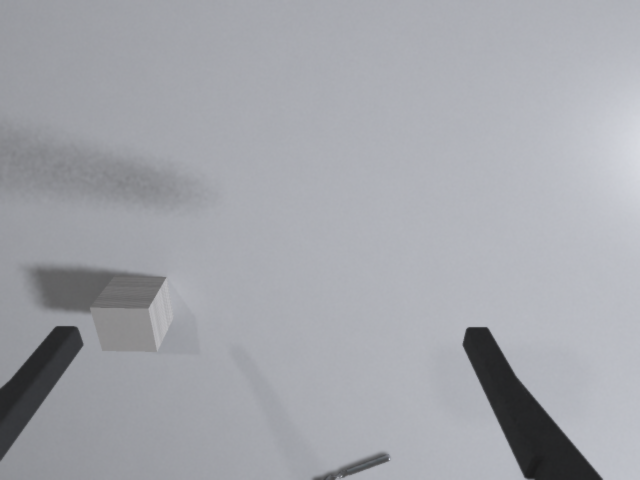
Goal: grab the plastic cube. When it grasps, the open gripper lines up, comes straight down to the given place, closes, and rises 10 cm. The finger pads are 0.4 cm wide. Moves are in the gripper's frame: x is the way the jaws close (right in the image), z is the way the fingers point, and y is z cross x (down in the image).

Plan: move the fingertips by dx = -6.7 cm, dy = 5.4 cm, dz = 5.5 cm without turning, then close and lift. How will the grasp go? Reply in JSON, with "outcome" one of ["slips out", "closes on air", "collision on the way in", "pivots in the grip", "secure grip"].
{"outcome": "closes on air"}
